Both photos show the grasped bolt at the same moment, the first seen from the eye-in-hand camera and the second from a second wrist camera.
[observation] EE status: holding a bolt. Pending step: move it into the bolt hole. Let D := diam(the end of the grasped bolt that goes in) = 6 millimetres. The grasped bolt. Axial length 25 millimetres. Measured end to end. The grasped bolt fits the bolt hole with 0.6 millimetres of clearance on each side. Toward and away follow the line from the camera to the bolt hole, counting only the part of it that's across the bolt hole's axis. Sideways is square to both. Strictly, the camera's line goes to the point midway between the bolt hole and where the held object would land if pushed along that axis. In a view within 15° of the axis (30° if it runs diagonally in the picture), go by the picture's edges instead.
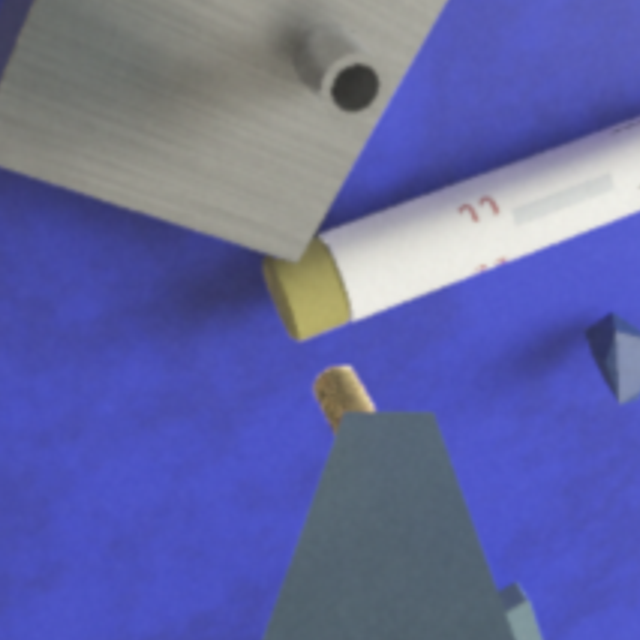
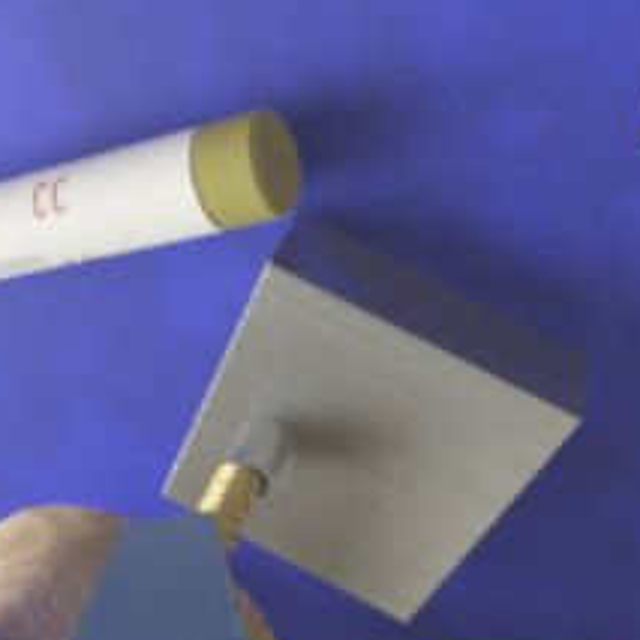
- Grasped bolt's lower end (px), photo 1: (333, 382)
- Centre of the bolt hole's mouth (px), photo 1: (355, 88)
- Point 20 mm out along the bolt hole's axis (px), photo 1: (411, 150)
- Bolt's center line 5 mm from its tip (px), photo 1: (346, 407)
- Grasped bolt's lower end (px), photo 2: (238, 480)
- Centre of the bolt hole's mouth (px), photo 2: (248, 481)
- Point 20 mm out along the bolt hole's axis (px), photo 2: (207, 565)
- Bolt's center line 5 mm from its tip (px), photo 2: (226, 505)
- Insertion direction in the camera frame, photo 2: [0.37, -0.61, 0.70]
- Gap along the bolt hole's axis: 28.7 mm
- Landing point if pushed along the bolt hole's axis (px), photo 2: (302, 354)
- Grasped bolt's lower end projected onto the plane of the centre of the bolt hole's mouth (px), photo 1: (269, 268)
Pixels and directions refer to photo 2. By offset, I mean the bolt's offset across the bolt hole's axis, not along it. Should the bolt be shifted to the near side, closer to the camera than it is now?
No
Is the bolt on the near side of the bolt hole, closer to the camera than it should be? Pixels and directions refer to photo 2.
Yes
